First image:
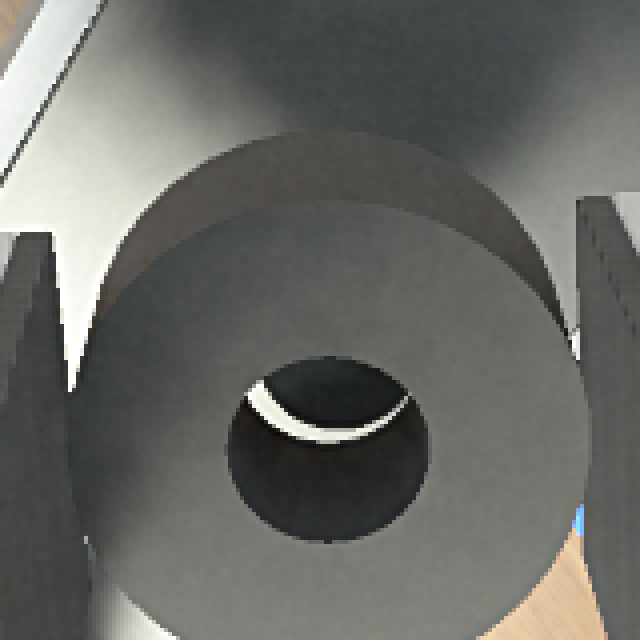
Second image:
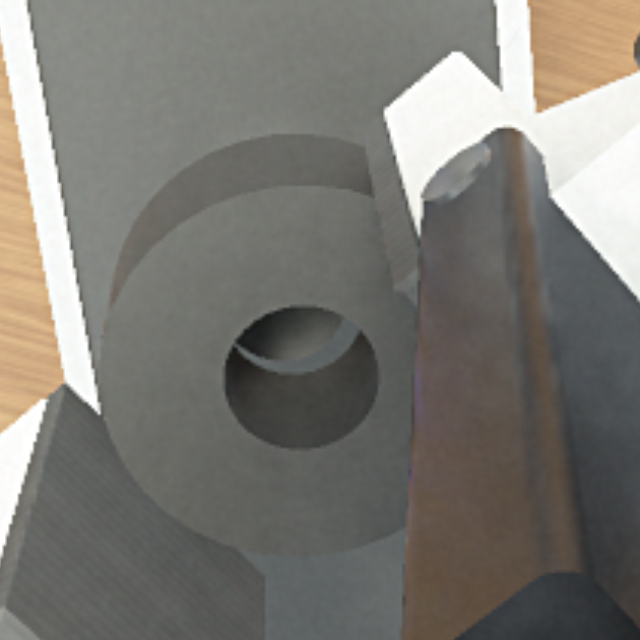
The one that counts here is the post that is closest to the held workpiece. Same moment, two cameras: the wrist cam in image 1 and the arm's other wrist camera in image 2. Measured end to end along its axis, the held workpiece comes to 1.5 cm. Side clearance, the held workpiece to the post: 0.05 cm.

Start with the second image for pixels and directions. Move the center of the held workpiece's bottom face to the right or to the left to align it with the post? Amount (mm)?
0.9 mm left
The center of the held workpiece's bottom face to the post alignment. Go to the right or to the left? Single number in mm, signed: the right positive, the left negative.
-0.9
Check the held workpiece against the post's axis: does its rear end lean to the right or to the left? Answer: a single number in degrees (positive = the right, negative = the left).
1
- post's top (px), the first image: (339, 354)
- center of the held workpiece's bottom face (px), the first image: (327, 357)
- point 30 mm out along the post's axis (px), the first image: (356, 560)
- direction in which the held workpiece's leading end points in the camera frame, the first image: [-0.02, -0.35, 0.94]
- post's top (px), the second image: (282, 302)
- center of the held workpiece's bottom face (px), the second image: (293, 309)
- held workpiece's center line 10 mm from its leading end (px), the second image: (298, 354)
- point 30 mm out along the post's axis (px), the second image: (290, 463)
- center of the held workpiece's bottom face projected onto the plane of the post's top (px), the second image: (293, 301)
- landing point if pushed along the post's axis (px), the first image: (327, 347)
